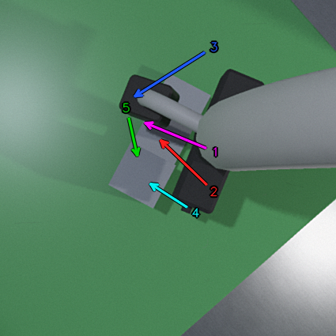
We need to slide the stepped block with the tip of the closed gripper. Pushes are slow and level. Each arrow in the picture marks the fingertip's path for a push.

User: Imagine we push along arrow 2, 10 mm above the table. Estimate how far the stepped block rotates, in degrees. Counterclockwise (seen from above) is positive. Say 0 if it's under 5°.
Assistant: 21
